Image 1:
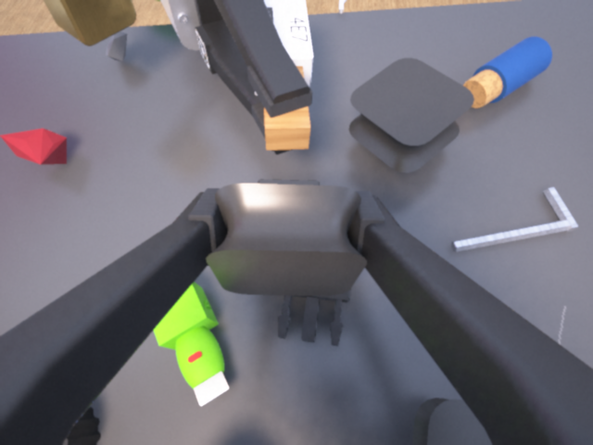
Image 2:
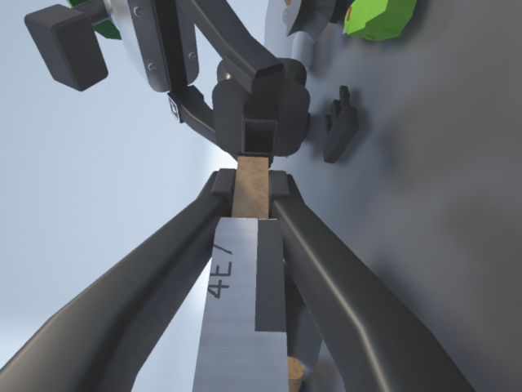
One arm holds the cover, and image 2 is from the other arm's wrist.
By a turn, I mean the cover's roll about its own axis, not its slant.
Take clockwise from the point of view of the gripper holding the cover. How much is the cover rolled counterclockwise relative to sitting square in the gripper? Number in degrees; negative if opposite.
-0.7
